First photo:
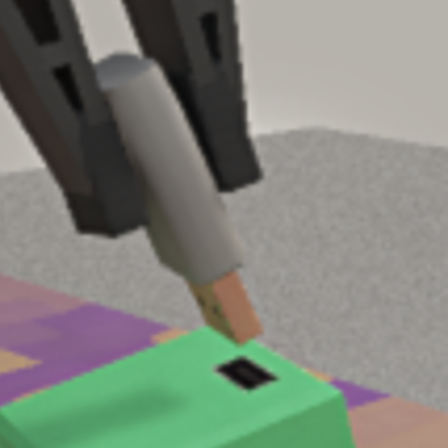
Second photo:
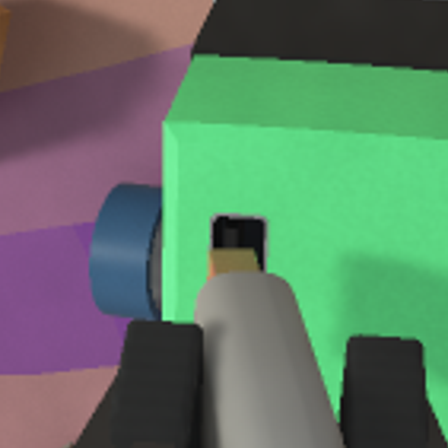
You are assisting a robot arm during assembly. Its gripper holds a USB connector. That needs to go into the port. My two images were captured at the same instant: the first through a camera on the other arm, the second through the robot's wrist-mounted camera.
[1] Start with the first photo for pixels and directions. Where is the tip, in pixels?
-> [235, 329]
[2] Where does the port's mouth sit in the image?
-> [245, 373]
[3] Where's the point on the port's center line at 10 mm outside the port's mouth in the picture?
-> [229, 313]
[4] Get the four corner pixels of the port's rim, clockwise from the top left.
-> [212, 368], [242, 356], [279, 378], [248, 391]
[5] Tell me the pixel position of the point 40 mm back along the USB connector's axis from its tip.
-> [124, 91]
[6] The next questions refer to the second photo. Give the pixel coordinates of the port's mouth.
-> [237, 274]
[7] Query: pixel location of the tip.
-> [228, 304]
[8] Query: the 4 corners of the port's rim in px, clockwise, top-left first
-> [213, 215], [265, 218], [260, 331], [210, 327]
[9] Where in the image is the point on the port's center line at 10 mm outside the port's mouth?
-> [229, 315]
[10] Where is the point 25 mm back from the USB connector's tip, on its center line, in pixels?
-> [258, 433]
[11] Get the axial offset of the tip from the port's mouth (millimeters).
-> 7.1 mm
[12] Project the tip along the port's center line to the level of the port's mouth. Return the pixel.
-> [234, 275]
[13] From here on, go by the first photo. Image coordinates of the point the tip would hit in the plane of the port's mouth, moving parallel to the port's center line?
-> [246, 372]
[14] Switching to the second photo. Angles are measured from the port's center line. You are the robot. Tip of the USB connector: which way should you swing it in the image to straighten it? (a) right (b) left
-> a
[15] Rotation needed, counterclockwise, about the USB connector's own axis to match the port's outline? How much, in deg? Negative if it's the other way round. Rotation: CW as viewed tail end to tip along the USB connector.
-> 1
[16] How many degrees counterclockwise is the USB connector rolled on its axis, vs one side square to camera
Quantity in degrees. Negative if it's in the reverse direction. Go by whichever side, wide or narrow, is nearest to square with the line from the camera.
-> -14
